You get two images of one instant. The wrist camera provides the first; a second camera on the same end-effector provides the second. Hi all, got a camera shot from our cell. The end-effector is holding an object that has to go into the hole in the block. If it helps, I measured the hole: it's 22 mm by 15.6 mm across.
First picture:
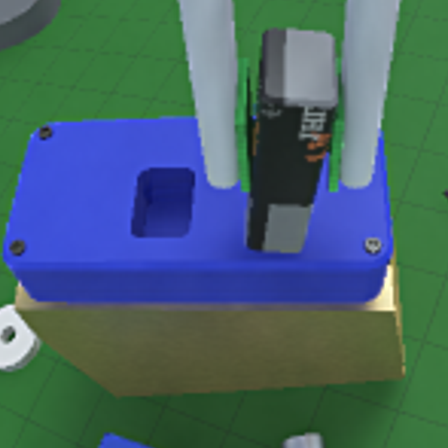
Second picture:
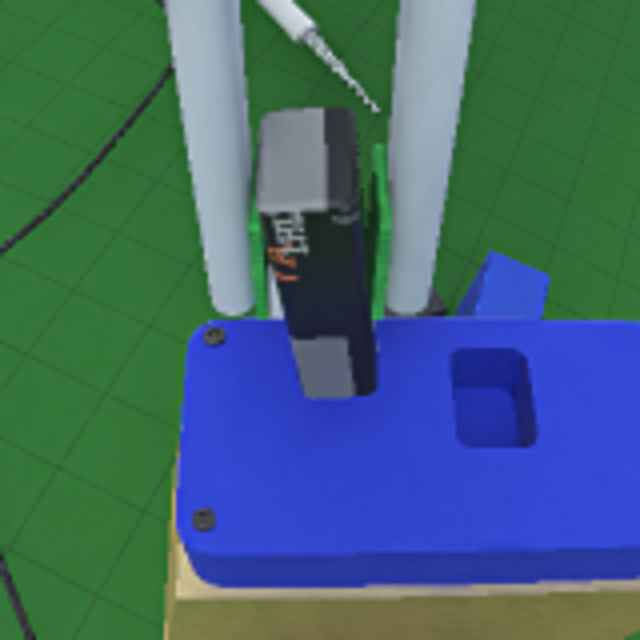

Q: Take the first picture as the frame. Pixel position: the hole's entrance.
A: (163, 201)
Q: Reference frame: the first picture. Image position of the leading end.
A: (274, 217)
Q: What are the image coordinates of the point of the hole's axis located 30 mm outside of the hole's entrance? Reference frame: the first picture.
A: (143, 126)
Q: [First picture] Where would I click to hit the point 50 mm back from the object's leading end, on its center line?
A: (298, 71)
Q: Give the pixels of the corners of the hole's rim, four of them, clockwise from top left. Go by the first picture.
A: (138, 168), (196, 167), (189, 237), (128, 238)
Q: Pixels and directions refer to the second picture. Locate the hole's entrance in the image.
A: (493, 396)
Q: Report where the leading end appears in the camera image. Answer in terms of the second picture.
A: (339, 352)
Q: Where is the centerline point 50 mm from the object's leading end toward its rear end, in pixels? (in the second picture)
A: (308, 164)
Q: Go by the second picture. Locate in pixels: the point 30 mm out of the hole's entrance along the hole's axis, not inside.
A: (523, 302)
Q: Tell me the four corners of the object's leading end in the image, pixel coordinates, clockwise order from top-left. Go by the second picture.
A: (306, 313), (370, 309), (374, 393), (306, 397)
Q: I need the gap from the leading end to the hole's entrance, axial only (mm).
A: 3.7 mm
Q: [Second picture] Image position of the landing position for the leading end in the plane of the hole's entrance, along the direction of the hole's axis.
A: (339, 362)
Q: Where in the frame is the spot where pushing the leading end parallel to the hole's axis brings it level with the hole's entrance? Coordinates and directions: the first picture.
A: (274, 225)
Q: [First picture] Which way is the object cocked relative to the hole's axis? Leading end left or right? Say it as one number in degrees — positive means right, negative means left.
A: -6
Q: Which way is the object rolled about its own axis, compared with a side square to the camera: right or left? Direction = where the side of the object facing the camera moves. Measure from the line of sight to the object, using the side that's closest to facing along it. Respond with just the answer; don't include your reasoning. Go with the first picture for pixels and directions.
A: Right
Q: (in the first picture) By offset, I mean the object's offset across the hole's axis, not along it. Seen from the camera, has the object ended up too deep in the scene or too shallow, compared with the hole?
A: Too shallow
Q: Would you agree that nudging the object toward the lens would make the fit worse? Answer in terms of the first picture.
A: Yes
